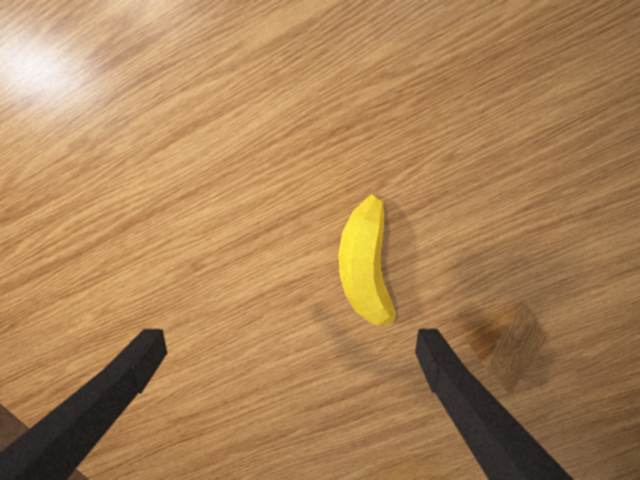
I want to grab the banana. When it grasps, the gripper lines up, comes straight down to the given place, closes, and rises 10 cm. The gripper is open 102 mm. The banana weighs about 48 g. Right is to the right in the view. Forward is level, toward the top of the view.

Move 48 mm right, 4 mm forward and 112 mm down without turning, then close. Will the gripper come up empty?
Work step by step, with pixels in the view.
Open fingertips: (299, 237) and (436, 237)
Their height above the table: 5 mm
Way in: clear.
The fingers overlap it by 21 mm from their tips.
Width at the pads: 31 mm
Once gripped, the pads press on it about 10° from head-on.
Weight: about 48 g
Center of mass: (366, 270), 26 mm horizontally from the middle of where it's gripped
The pads can hold that.
Answer: No.

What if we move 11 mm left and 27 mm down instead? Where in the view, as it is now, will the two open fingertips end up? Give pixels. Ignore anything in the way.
(168, 304) and (377, 304)

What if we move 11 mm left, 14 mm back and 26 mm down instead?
(171, 329) and (375, 329)

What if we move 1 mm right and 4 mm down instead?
(171, 334) and (415, 334)

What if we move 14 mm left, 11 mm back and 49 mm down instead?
(183, 300) and (363, 300)

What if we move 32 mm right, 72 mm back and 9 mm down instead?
(261, 444) and (458, 443)

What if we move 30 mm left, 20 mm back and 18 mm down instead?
(127, 350) and (339, 350)

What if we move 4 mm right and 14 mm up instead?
(159, 367) and (439, 366)

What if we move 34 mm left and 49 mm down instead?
(143, 283) and (328, 283)
